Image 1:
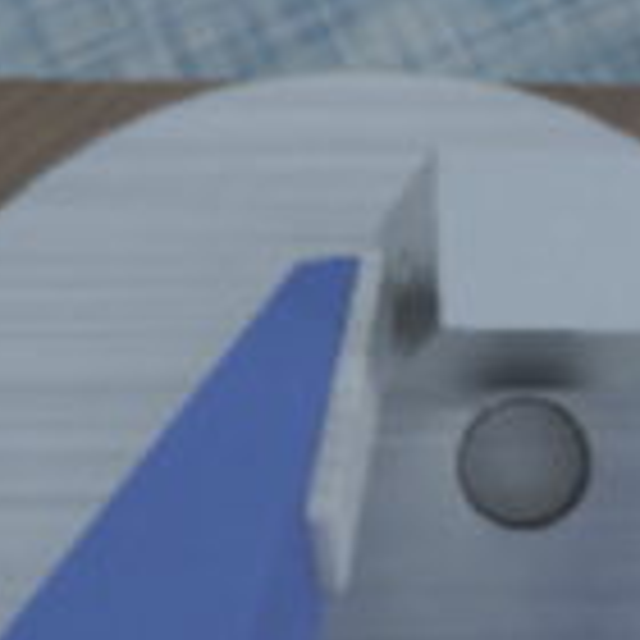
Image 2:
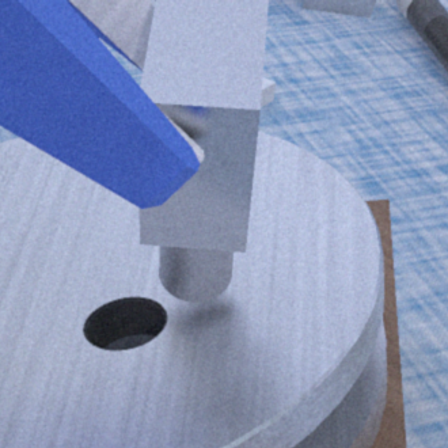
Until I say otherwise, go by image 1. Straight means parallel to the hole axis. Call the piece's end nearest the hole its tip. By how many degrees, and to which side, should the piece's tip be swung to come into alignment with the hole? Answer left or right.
12 degrees, right
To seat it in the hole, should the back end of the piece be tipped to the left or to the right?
left
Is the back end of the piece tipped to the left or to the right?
right
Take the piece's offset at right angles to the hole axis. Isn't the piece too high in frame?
Yes
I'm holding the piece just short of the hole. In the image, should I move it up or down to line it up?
down
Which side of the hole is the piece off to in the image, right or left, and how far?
Left, 5.4 mm
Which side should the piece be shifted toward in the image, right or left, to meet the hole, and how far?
Right, 5.4 mm
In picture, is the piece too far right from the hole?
No
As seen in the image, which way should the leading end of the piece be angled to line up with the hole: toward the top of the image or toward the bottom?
top
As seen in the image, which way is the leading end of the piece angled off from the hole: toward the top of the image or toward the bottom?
bottom
